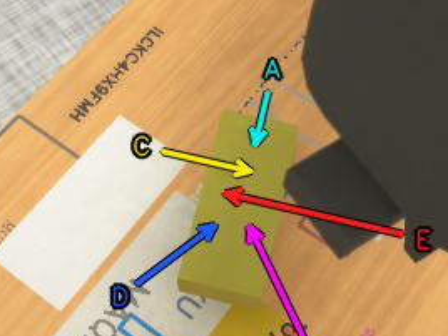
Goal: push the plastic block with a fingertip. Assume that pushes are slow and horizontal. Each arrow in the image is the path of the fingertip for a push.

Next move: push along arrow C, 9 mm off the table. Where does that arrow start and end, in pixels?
From (163, 151) to (250, 171)

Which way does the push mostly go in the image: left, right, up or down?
right

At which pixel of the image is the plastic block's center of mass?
(239, 206)

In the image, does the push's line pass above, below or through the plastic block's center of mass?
Above it

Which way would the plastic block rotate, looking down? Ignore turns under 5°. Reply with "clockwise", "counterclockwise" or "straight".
clockwise
